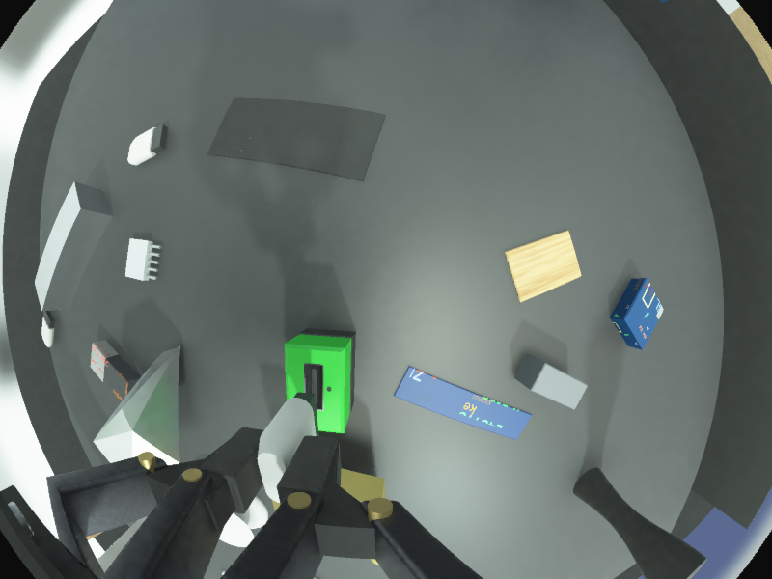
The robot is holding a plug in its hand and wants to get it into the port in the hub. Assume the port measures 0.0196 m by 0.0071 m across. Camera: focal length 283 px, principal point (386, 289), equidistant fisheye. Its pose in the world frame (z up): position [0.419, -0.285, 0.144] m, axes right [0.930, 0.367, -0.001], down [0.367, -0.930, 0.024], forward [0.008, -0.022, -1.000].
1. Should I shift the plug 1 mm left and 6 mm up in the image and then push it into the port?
Not yet. Swing the plug's rear end 3° up in the image, pivoting on its leading end. Roll it 3° clockwise, as seen from its rear end. Then make that move, and guide it straight in.

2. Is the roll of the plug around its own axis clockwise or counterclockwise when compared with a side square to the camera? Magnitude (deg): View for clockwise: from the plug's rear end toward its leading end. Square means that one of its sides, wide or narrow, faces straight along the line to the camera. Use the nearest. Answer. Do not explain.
28° counterclockwise

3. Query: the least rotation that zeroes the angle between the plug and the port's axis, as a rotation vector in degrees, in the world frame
[-2, -1, 0]

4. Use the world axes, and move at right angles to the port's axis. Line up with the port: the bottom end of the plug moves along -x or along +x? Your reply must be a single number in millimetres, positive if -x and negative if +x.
+3

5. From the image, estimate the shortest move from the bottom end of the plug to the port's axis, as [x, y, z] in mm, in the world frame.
[-3.0, 5.6, 0.0]
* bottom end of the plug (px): (308, 415)
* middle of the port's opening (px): (313, 387)
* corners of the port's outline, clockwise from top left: (304, 363), (322, 365), (322, 409), (306, 408)
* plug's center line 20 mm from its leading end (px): (292, 445)
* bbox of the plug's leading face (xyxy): [297, 391, 319, 437]
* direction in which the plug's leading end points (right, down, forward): [0.00, -0.07, 1.00]
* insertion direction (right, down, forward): [0.00, -0.02, 1.00]
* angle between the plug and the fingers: 4°
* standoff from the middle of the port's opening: 13 mm
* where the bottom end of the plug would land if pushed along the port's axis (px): (316, 401)
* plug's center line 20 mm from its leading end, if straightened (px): (292, 443)
